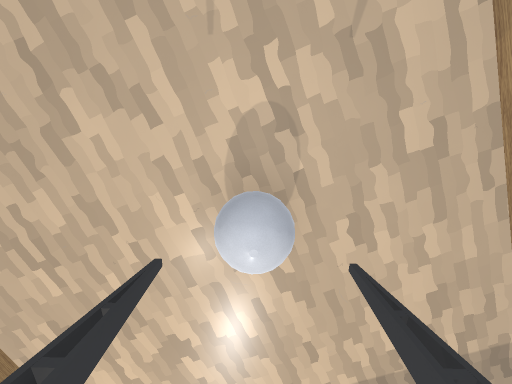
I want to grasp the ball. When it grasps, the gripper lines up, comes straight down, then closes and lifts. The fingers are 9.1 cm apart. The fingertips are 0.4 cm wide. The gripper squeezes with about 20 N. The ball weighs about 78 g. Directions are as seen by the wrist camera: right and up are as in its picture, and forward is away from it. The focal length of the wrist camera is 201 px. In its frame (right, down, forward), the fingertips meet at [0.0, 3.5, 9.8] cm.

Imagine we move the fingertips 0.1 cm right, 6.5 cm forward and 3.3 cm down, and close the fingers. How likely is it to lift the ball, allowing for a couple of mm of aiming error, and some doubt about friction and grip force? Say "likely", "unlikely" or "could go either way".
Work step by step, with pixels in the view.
Open fingertips: [201, 275] and [313, 278]
Their height above the table: 3.8 cm
Way in: clear.
Between the pads: nothing. They close 0.5 cm to the side of it.
Answer: unlikely

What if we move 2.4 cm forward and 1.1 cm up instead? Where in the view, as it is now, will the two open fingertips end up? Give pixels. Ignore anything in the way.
[180, 230] and [330, 234]

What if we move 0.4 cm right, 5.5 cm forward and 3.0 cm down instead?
[201, 276] and [321, 279]

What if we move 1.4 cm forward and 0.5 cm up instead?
[174, 243] and [337, 247]

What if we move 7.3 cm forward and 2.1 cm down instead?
[202, 256] and [309, 259]
